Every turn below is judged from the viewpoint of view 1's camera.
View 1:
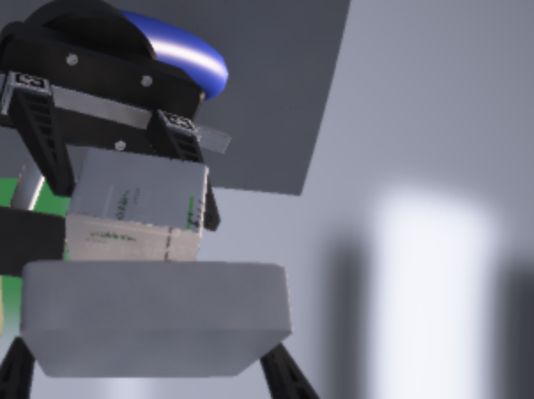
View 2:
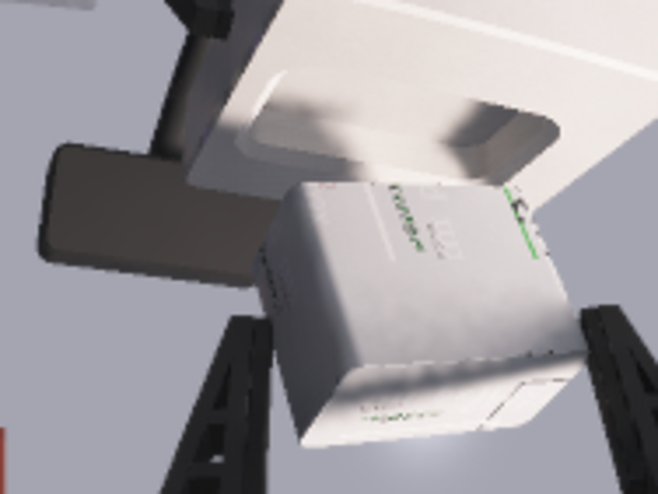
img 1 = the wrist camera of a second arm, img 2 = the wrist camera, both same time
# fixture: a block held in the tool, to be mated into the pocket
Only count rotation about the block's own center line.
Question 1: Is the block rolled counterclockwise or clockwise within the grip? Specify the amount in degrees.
Counterclockwise, 21.6°
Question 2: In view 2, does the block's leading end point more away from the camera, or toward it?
Away
